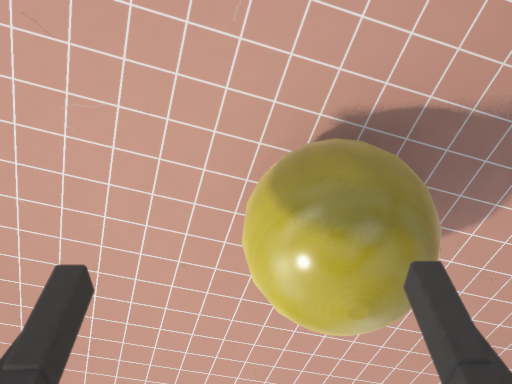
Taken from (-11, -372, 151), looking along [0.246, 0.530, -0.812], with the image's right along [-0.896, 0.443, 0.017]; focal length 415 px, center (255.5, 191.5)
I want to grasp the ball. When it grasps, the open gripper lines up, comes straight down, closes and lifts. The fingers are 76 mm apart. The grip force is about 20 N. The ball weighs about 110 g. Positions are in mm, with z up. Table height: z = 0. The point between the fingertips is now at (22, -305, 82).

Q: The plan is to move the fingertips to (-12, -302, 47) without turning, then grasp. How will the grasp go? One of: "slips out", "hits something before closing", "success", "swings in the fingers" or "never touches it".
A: never touches it
